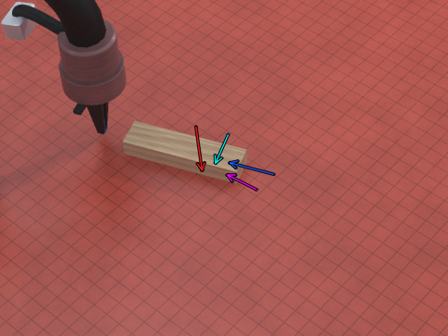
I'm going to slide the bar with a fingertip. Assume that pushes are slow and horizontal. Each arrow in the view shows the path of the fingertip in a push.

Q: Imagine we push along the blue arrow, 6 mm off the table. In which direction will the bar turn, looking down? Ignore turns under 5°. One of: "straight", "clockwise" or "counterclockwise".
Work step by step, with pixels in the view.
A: The push goes from (273, 174) to (229, 162).
In the view, it goes mostly left.
The center of mass is at (184, 151).
The push's line passes through the center of mass.
Pushing left, through the center of mass, slides it with almost no turn.
Answer: straight
